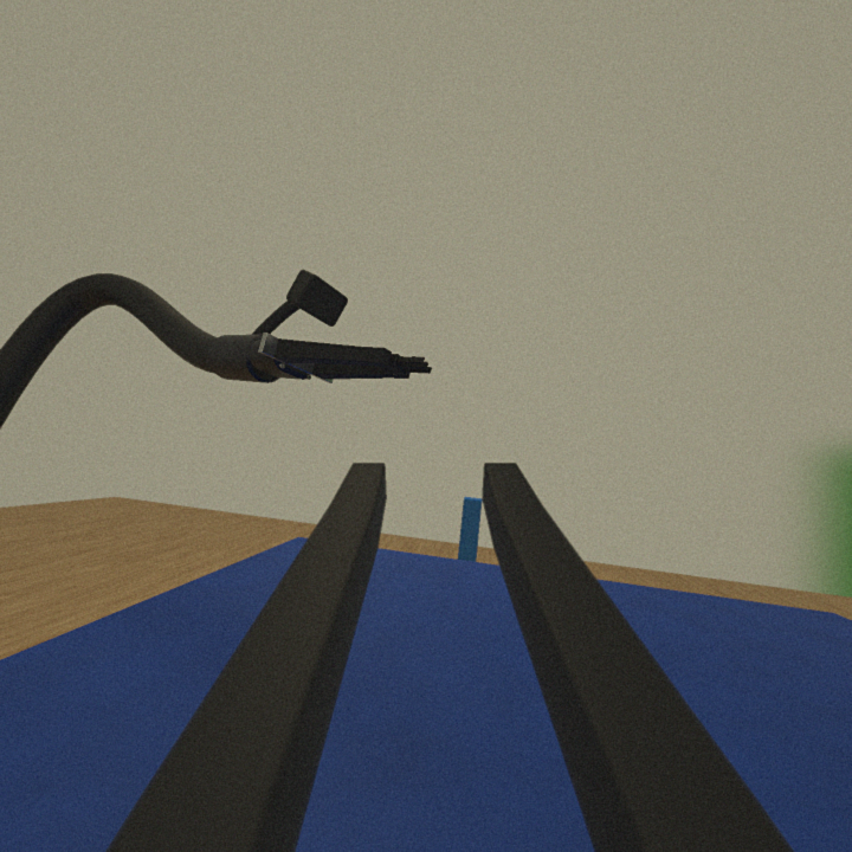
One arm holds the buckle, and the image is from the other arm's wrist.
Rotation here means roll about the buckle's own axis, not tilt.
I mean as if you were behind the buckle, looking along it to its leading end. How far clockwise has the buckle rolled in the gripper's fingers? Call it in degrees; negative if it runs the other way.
-15
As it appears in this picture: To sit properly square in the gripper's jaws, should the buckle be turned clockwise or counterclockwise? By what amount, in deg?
counterclockwise, 15°
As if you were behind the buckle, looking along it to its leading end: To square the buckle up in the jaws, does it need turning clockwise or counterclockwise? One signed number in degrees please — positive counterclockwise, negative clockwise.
-15
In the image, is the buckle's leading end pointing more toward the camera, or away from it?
toward
